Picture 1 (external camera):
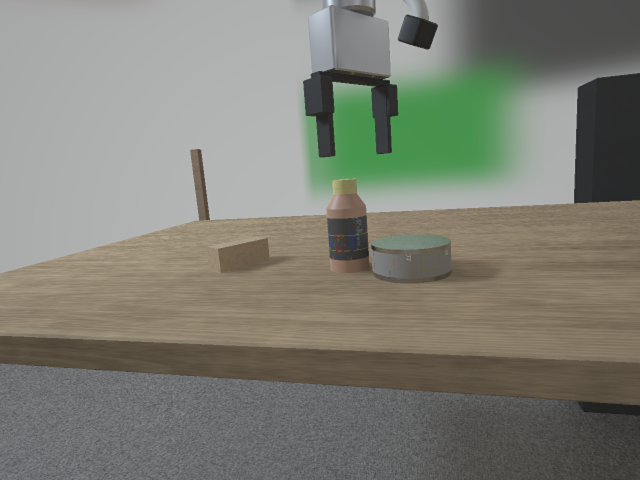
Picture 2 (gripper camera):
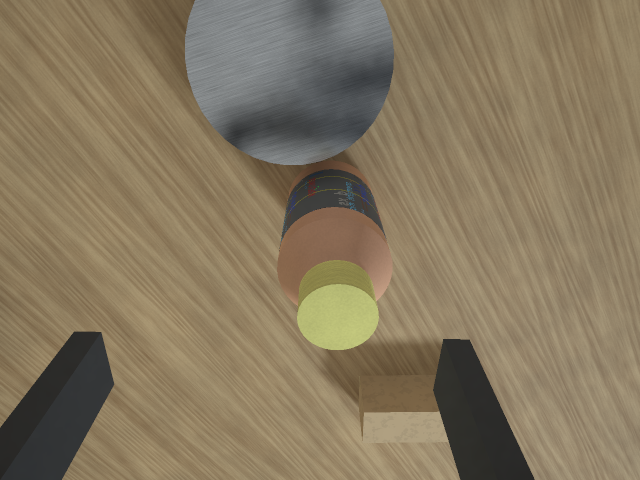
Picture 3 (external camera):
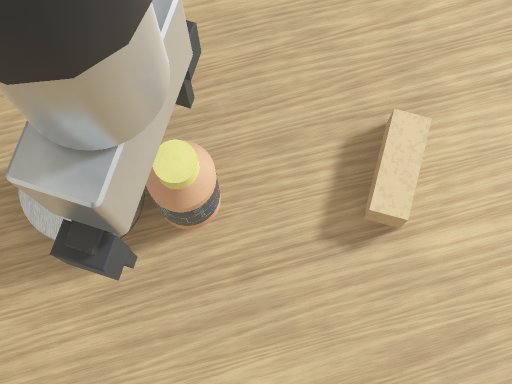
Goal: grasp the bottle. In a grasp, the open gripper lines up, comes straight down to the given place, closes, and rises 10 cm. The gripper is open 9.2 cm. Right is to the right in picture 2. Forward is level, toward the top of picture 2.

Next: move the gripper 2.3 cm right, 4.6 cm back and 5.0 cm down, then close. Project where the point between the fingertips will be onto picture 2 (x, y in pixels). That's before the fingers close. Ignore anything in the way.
[343, 359]

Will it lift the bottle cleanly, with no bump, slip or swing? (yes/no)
no

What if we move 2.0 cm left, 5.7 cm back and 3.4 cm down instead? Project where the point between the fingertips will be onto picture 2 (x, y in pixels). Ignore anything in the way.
[240, 409]

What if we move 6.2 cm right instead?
[495, 358]

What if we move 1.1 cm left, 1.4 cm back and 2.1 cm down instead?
[249, 348]
